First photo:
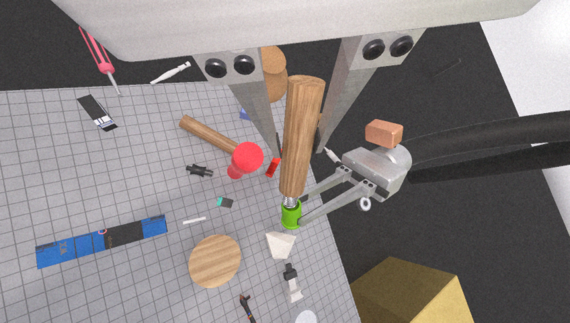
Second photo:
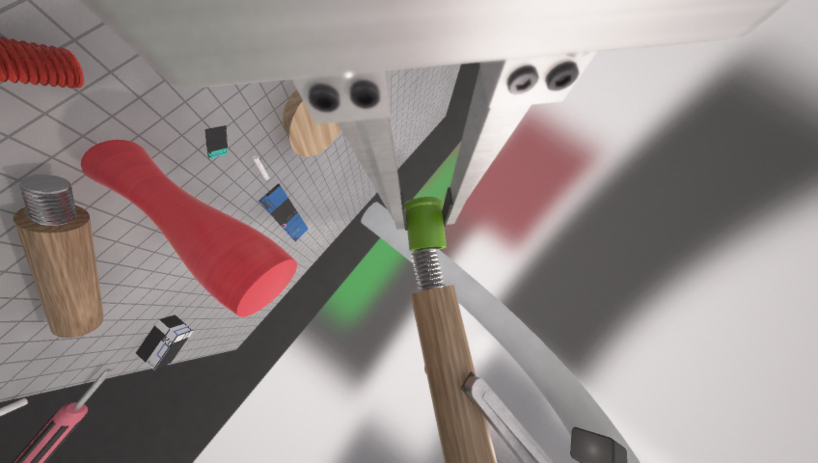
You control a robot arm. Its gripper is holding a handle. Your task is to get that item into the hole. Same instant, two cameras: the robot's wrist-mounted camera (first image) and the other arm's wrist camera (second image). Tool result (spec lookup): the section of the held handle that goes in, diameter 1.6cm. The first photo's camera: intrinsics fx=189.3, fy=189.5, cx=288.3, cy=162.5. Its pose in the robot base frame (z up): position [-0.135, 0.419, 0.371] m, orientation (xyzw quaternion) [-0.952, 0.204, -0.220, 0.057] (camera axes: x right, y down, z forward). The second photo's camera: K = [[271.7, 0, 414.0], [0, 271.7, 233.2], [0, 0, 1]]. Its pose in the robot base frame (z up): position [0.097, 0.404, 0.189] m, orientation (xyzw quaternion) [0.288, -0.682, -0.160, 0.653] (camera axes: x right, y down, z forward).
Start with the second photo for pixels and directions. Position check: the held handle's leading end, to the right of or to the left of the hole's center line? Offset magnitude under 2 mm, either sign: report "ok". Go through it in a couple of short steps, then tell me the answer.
Tip at [423, 251], hole at [427, 248]
Gap along the axis ≈ 1.0 mm
Pushed straight in, it lands at [423, 249]
Its miss has a component of 4.5 px to the left
Scale that way ≈ 1.72 px/mm
Offset = 4.5 / 1.72 = 2.6 mm
Answer: Left
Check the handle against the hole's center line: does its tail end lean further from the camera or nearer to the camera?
Nearer
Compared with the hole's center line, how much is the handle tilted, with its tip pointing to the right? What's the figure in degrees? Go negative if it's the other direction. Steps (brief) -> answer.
Tip at [423, 251]
50 mm back along its center line: [443, 340]
If it were straight, that would be at [433, 341]
The difference has a component of 9.9 px to the right
At about 1.84 px/mm, that's 9.9 / 1.84 = 5.4 mm
Its tail end leans asin(5.4 / 50) = 6° that way, so its tip points to the left
Answer: -6
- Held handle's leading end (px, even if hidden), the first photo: [289, 202]
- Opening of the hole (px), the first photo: [291, 204]
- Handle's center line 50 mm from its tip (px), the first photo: [294, 166]
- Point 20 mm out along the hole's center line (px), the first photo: [290, 191]
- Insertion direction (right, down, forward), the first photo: [0.04, 0.80, 0.60]
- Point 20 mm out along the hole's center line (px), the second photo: [431, 283]
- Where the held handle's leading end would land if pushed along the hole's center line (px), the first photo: [289, 203]
